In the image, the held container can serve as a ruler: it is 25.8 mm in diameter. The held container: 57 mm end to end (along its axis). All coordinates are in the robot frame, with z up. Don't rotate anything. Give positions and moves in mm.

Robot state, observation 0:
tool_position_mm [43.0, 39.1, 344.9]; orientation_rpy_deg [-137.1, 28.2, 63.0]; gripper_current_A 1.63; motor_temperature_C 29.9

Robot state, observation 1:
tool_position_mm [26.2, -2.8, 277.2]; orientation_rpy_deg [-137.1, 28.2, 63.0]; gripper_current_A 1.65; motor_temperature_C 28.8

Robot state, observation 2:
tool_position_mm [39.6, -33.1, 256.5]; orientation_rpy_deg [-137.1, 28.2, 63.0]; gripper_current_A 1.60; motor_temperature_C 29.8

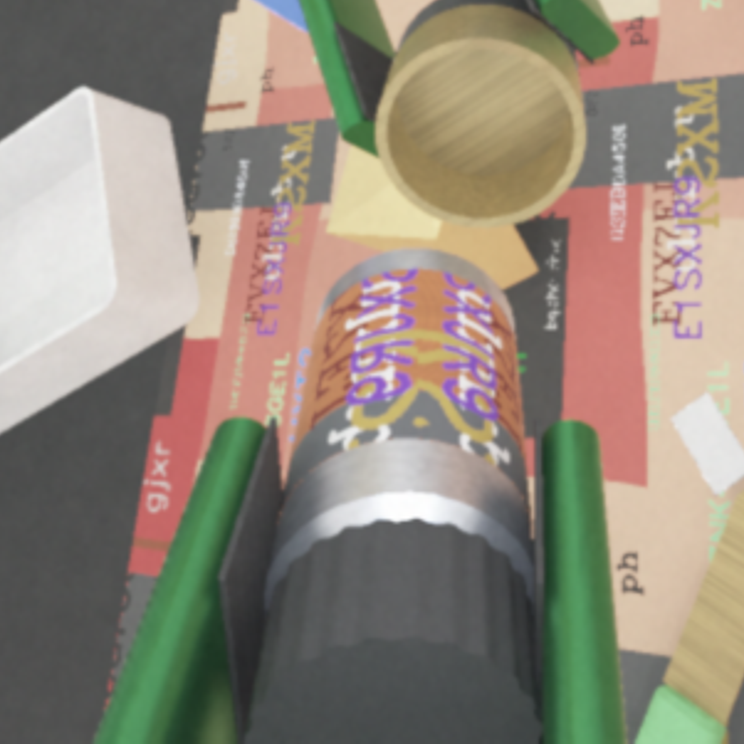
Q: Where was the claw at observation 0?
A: [43.0, 39.1, 344.9]
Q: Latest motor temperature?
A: 29.8 C
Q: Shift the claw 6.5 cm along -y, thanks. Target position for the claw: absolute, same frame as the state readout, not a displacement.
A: [39.6, -98.1, 256.5]
